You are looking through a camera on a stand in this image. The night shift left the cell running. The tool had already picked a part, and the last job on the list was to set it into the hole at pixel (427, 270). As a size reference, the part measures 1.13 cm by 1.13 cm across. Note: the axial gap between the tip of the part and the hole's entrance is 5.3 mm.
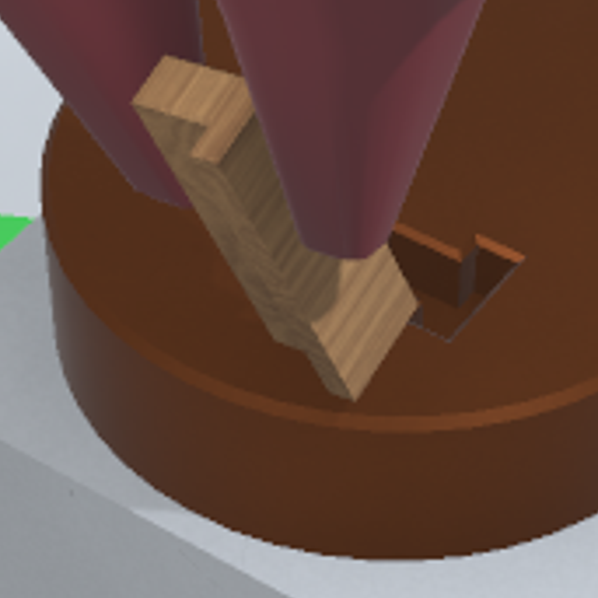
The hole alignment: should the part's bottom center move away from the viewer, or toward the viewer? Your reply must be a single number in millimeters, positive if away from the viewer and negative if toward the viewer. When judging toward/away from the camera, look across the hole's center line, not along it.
14.7

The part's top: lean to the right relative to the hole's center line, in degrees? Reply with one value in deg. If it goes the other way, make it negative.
-18.8

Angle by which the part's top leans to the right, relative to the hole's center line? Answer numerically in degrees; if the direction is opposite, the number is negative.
-18.8

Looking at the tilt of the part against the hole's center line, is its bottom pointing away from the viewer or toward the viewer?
away

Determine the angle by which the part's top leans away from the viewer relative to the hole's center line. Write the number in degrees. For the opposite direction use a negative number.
-9.0

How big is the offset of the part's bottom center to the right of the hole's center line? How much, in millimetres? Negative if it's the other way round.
-8.1
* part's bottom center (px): [338, 337]
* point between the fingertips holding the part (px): [258, 215]
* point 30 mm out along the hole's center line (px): [440, 27]
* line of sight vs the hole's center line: 45.6°
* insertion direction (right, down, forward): [0.01, 0.65, 0.76]
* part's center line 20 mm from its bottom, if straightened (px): [342, 176]
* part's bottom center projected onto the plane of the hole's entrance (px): [338, 377]
